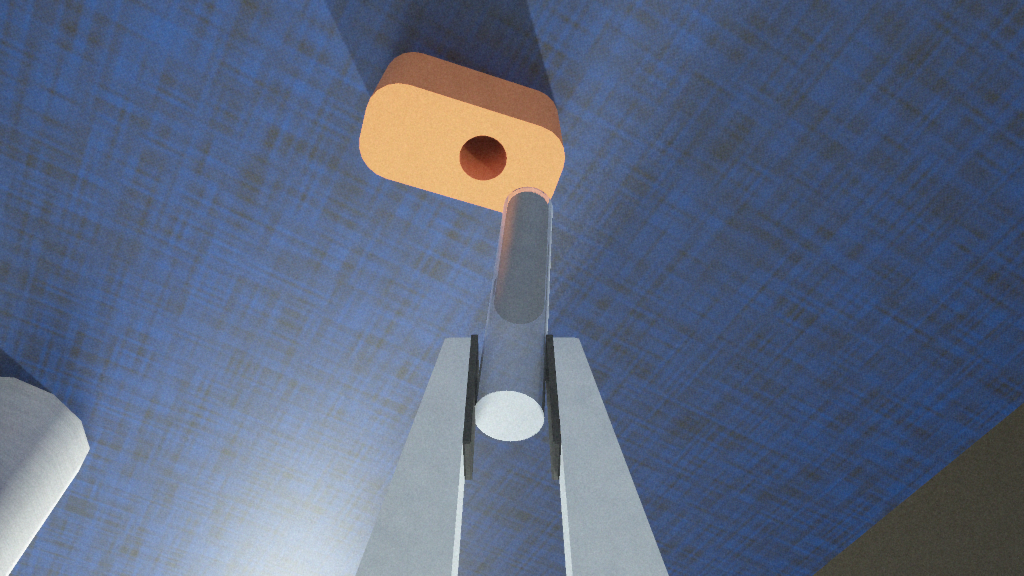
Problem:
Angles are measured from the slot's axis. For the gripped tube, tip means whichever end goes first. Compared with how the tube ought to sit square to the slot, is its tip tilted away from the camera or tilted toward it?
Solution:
Toward it
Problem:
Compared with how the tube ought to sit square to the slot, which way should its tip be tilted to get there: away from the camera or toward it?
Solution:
Away from the camera
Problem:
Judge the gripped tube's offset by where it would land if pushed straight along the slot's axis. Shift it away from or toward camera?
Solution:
Toward
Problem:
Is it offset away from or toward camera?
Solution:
Away
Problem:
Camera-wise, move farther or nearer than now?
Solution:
Nearer
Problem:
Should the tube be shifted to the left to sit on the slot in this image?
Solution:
Yes
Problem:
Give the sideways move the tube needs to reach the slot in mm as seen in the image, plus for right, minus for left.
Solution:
-14.2 mm
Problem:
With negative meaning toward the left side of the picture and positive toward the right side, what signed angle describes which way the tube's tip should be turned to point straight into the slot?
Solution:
-4°
